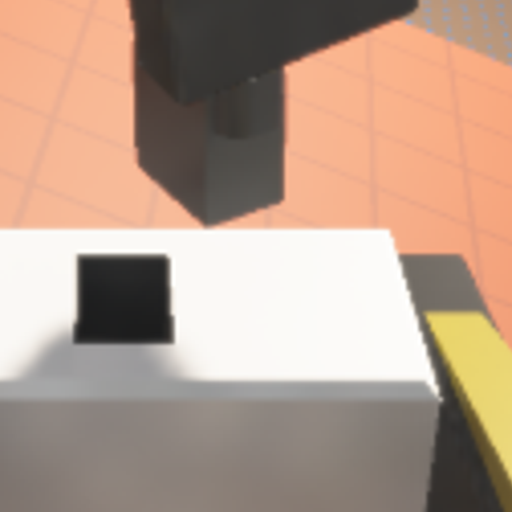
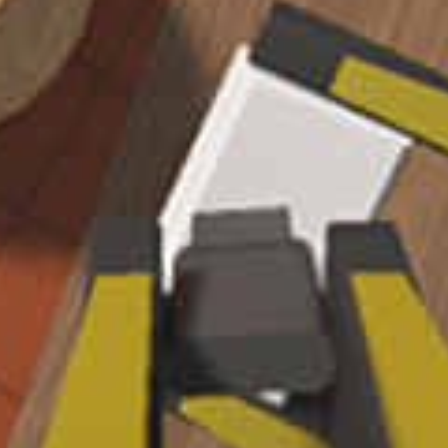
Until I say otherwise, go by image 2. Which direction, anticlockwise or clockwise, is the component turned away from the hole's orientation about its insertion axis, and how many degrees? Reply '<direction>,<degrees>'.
anticlockwise,28
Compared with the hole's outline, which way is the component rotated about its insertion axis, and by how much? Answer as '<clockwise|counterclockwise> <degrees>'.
counterclockwise 28
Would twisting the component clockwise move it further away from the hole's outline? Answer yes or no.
No
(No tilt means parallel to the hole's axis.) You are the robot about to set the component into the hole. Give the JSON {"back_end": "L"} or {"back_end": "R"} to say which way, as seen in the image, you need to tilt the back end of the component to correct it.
{"back_end": "R"}
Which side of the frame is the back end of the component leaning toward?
Left
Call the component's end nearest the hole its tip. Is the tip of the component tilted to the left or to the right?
The tip is tilted to the right.
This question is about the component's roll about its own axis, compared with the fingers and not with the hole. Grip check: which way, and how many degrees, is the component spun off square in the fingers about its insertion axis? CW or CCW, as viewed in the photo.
CCW 4°
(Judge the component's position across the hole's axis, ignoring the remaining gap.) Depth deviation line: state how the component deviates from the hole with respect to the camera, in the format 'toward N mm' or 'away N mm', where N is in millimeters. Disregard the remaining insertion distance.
toward 7.6 mm
